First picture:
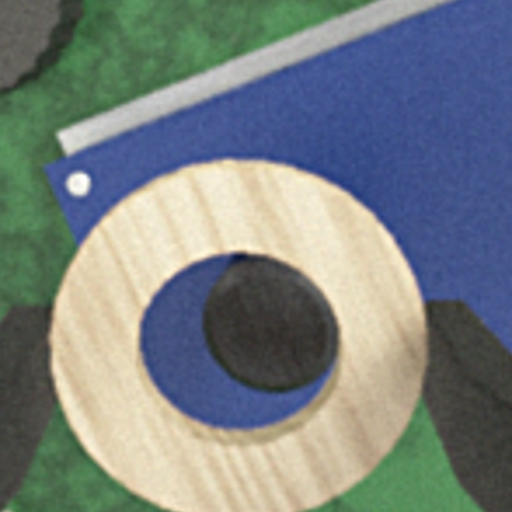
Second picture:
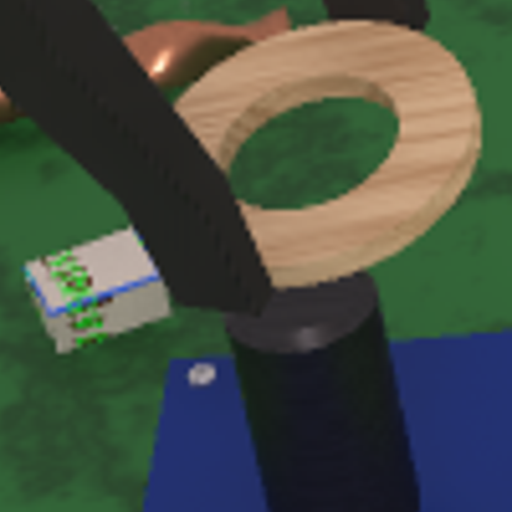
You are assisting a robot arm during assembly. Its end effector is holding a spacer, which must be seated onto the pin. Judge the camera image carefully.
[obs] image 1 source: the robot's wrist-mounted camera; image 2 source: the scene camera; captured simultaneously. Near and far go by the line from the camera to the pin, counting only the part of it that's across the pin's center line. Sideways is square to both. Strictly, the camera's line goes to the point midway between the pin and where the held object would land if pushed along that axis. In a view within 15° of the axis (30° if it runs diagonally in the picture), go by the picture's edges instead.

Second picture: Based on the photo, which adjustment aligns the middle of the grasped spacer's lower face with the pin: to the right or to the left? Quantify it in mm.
6 mm left
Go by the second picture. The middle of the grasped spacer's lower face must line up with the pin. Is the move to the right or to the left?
Left
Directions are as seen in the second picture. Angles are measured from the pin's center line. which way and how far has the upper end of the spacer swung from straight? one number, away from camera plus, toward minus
-7.5°
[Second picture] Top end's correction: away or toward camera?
away
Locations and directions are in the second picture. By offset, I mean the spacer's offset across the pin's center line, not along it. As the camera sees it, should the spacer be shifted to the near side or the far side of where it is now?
the far side
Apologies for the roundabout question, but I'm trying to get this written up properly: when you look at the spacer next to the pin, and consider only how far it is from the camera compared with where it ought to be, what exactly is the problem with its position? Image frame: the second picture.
It's too close to the camera
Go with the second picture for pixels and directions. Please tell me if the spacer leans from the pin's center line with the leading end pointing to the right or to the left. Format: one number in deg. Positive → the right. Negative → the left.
+7.4
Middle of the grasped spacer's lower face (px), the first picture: (239, 337)
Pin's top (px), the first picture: (269, 330)
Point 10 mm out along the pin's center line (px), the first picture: (258, 356)
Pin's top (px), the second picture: (297, 291)
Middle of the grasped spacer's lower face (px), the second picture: (316, 164)
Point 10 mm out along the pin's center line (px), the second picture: (284, 231)
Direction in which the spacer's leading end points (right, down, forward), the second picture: [0.31, 0.67, 0.67]
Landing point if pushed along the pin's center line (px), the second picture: (345, 297)
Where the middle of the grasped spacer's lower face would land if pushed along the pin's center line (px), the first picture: (266, 284)
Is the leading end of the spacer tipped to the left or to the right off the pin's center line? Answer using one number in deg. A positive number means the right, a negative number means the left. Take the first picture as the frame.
-10.2
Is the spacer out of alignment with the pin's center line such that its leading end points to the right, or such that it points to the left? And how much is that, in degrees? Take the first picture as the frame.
10.2° left
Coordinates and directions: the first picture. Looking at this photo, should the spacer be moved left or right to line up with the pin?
It should be moved right.
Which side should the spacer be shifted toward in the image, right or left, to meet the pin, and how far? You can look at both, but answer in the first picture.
Right, 3 mm
